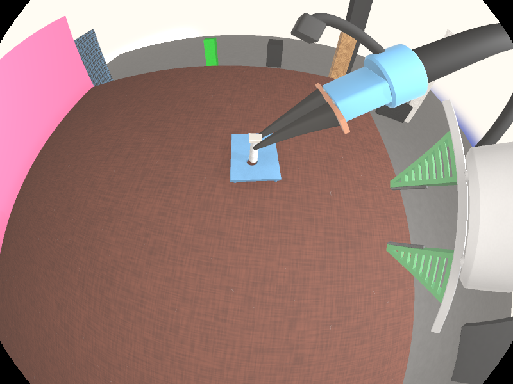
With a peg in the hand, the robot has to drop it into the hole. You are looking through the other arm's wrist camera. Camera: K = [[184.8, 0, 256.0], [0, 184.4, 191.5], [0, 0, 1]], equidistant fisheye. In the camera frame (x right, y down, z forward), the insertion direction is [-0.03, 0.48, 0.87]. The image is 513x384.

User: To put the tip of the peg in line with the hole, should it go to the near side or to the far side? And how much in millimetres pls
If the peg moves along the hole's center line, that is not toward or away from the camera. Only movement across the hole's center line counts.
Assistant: Near side, 0.1 mm
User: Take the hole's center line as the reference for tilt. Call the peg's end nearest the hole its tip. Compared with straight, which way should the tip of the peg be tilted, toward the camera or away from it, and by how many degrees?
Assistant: Away from the camera, 9°
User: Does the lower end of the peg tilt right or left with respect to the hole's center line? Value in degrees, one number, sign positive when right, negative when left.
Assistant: -3
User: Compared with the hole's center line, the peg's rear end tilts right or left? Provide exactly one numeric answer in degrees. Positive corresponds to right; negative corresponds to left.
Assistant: 3
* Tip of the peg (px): (253, 159)
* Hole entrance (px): (251, 161)
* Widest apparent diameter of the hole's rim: 10 px
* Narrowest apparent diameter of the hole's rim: 8 px
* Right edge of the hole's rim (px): (257, 161)
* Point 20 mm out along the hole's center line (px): (252, 151)
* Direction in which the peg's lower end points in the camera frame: [-0.08, 0.61, 0.79]
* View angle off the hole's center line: 39°
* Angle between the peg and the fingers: 49°
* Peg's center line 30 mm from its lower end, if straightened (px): (253, 145)
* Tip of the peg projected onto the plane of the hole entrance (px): (253, 161)
